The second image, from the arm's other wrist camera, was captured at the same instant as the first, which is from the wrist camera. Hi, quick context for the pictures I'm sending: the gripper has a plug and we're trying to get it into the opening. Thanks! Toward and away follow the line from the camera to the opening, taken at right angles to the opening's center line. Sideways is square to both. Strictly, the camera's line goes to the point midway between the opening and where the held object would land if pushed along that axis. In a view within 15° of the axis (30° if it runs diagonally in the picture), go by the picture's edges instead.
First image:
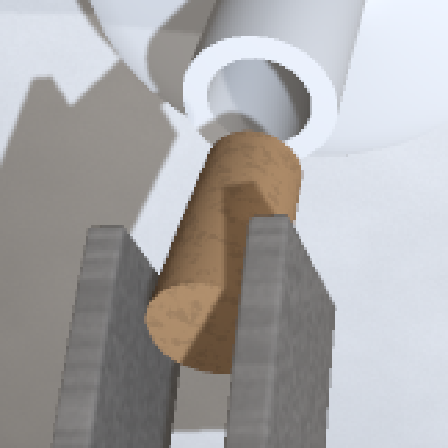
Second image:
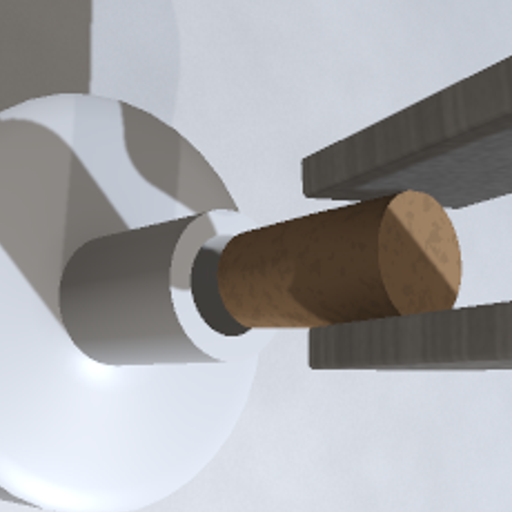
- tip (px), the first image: [254, 169]
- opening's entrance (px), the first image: [259, 102]
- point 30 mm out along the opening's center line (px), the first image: [207, 269]
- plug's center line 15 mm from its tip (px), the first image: [229, 255]
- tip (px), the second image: [254, 279]
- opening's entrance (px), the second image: [230, 285]
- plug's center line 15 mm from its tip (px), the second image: [342, 268]
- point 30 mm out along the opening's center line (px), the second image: [404, 262]
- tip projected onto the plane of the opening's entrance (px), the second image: [209, 285]
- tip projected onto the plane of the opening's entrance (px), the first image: [267, 124]

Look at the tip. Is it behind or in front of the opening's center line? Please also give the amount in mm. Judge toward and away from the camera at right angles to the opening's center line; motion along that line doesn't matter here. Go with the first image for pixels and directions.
3 mm behind

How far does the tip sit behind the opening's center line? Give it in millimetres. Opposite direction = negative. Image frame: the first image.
3
